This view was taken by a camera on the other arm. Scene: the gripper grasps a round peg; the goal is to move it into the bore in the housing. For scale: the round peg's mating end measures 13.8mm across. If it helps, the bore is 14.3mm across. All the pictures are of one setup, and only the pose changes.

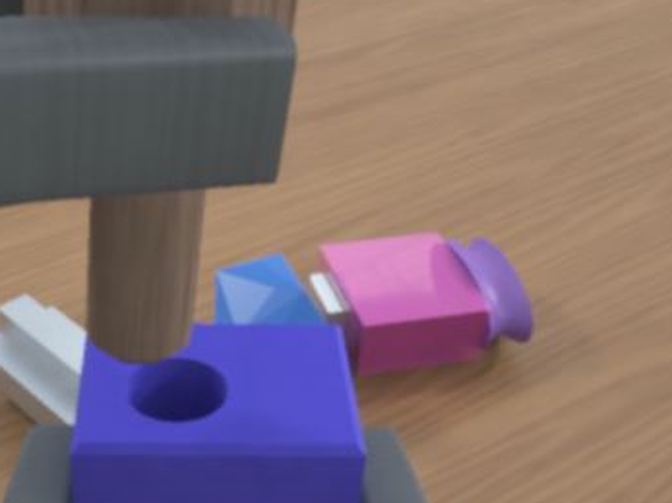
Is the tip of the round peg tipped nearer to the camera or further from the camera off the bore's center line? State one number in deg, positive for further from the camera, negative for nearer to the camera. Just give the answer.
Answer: -2

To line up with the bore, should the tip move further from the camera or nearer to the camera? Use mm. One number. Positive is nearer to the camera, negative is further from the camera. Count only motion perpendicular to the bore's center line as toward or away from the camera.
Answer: -2.7
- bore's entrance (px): [176, 389]
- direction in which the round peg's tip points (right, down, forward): [-0.08, 0.83, 0.55]

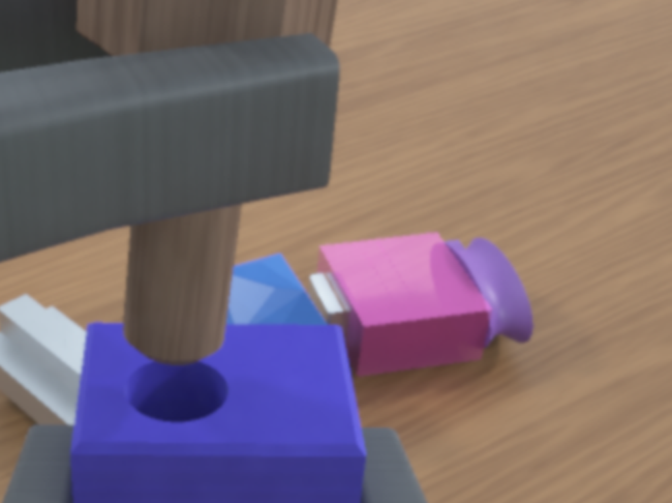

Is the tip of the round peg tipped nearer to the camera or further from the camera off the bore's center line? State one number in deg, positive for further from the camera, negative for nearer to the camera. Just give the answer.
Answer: -4

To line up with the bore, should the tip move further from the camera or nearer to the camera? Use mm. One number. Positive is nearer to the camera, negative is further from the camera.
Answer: +1.6
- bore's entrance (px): [176, 389]
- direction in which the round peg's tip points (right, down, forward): [-0.10, 0.85, 0.52]

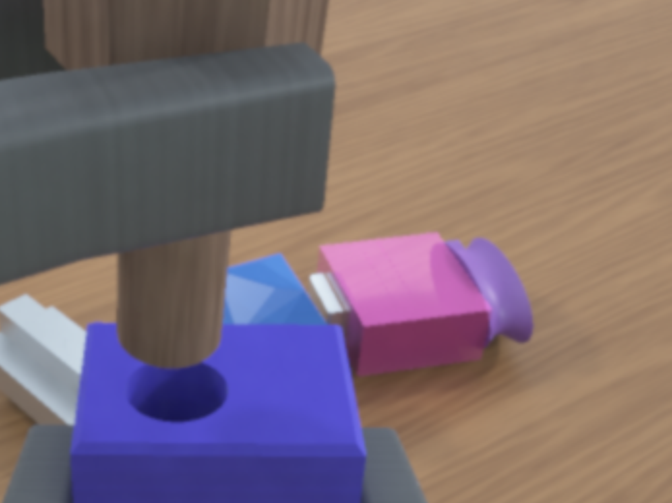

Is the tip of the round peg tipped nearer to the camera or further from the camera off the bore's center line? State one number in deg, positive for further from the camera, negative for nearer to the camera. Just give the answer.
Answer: +6

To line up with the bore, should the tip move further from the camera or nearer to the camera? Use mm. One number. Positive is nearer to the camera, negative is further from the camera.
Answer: -1.3
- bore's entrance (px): [176, 389]
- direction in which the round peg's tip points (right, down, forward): [-0.05, 0.75, 0.66]

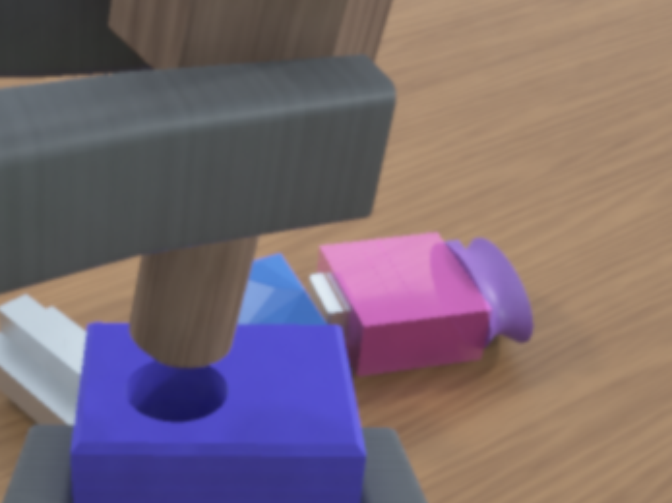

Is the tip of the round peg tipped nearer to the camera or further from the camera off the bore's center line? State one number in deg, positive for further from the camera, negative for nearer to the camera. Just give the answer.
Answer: +2

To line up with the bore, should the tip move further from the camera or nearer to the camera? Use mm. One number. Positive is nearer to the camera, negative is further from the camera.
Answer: -1.6
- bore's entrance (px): [176, 389]
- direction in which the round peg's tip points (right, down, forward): [-0.17, 0.78, 0.60]

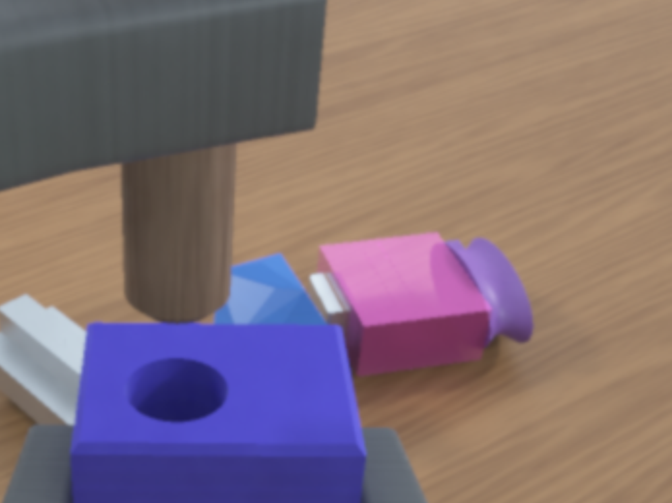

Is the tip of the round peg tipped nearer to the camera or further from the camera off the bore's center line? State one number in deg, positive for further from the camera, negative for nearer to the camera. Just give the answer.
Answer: 0

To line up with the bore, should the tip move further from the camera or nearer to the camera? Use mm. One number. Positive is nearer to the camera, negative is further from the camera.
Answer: 0.0
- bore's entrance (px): [176, 389]
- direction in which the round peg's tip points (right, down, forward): [-0.01, 0.81, 0.59]

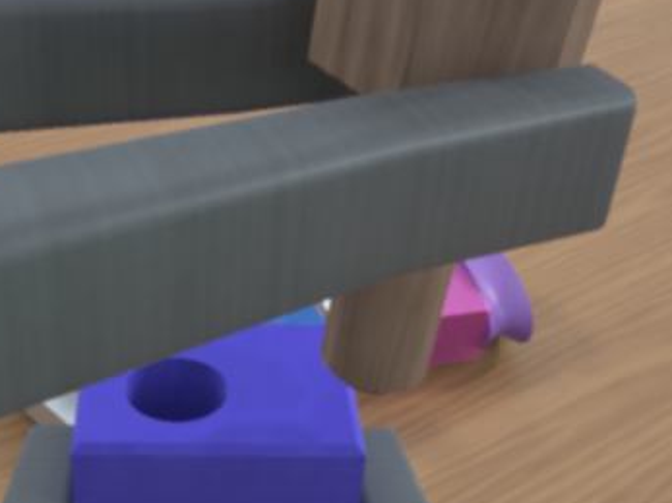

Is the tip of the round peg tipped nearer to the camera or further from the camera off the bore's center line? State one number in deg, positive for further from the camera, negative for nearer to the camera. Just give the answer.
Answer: 0

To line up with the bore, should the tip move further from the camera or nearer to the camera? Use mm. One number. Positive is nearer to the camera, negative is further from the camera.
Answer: -1.9
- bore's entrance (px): [176, 389]
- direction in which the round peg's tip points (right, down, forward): [-0.09, 0.80, 0.59]

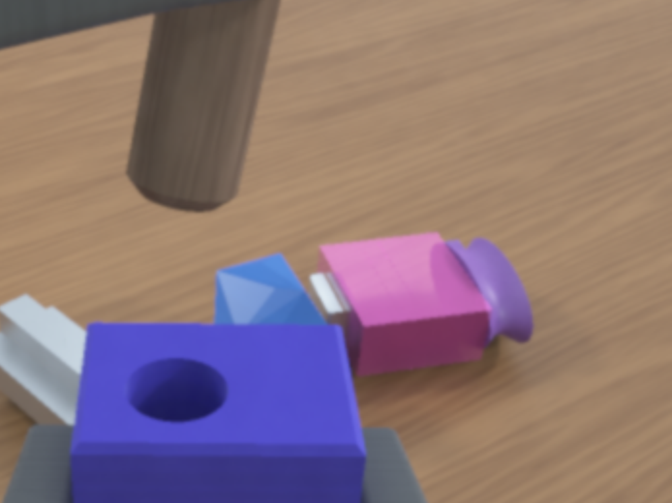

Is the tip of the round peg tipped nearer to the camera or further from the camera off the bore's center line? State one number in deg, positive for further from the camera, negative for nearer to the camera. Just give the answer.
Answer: -12

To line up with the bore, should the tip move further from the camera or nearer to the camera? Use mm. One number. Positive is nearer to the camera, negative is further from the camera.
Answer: 0.0
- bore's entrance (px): [176, 389]
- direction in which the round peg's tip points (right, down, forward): [-0.19, 0.90, 0.40]

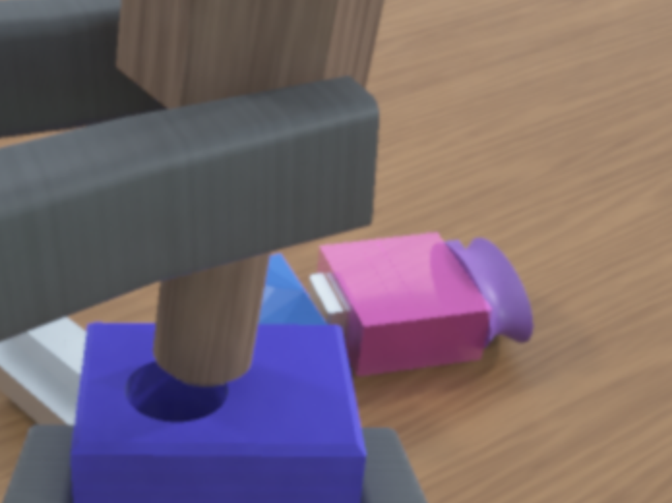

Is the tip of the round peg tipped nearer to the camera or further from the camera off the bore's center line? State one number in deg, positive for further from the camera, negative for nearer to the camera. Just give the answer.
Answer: -1

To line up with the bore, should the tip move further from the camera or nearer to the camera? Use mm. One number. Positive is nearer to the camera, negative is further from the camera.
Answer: +2.7
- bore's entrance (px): [176, 389]
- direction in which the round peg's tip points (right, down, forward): [-0.11, 0.82, 0.56]
